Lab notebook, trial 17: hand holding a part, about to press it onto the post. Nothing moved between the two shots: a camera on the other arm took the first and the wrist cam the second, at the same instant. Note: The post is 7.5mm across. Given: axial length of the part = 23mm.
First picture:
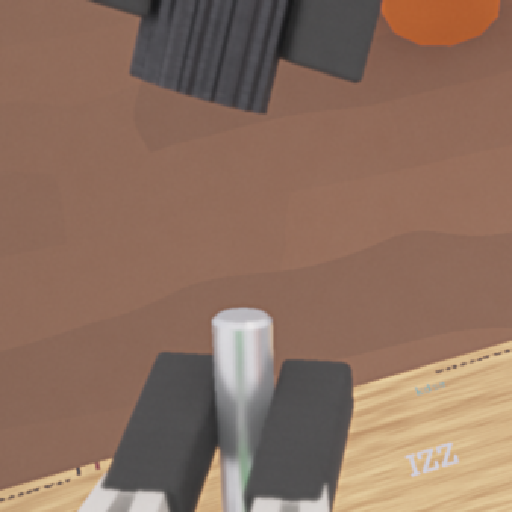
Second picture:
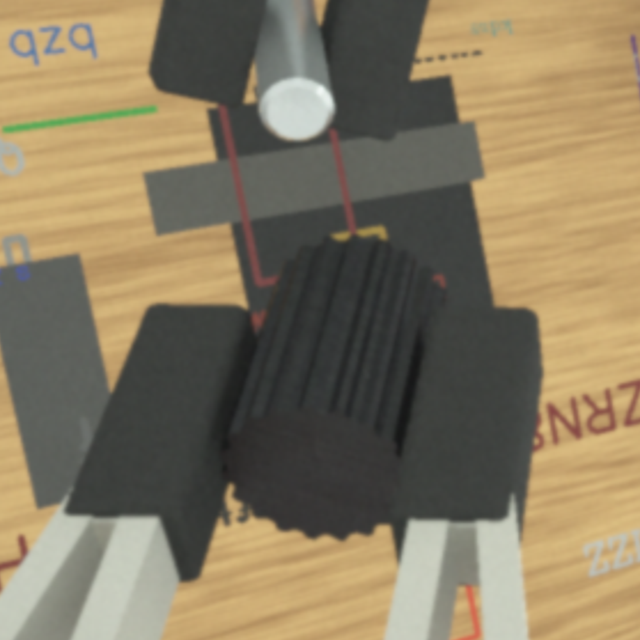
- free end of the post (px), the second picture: (297, 113)
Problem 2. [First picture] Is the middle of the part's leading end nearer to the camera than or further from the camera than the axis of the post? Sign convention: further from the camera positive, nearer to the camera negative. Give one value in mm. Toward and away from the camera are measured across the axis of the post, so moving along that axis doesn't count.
4.1
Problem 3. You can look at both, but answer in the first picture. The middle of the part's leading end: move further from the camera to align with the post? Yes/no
no
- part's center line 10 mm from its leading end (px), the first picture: (218, 9)
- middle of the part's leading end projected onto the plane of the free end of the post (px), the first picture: (210, 306)
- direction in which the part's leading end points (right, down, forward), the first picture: [-0.30, 0.92, 0.25]
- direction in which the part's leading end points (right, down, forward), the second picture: [0.02, -0.67, 0.74]
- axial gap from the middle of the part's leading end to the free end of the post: 26.8 mm
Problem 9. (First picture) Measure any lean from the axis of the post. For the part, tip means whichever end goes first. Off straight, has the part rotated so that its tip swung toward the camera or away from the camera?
Toward the camera
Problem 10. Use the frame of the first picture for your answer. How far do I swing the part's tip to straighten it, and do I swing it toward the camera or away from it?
3.2°, away from the camera
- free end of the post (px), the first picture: (241, 315)
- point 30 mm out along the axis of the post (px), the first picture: (231, 70)
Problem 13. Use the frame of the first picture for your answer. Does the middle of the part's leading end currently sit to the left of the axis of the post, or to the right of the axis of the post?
left
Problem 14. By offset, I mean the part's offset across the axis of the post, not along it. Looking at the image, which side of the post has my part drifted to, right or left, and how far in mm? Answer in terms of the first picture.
Left, 3.9 mm
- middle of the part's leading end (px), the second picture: (363, 302)
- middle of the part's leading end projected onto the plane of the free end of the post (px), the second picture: (335, 145)
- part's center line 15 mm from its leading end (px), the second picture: (333, 413)
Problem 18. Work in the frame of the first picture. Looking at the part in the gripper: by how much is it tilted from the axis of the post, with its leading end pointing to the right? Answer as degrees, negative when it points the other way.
-15.6
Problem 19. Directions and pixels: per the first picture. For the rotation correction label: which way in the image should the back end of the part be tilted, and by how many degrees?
Left, 15.6°
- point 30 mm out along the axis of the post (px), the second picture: (323, 291)
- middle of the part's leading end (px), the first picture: (198, 93)
